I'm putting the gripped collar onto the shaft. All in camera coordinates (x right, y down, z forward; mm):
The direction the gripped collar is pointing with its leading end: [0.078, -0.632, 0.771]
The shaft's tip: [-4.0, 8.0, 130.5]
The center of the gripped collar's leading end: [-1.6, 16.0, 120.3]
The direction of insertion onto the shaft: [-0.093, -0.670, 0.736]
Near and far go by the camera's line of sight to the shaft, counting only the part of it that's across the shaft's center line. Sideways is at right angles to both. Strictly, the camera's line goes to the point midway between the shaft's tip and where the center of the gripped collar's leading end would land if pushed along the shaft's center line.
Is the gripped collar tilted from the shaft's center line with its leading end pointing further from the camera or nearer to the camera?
further

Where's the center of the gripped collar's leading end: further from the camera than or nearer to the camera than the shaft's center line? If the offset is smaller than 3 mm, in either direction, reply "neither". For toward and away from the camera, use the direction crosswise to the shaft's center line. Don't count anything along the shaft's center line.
neither

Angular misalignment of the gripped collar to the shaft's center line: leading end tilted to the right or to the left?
right

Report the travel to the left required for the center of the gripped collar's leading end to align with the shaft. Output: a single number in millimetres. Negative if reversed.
1.2
